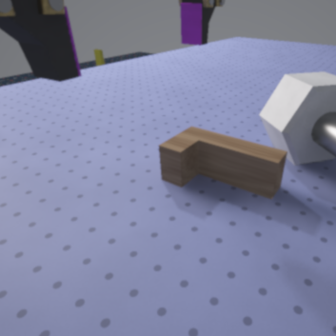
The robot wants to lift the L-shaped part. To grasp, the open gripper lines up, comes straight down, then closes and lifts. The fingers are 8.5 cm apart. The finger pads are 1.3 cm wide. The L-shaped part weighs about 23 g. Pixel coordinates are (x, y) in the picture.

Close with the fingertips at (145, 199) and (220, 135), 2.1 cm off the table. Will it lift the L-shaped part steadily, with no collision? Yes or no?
Yes
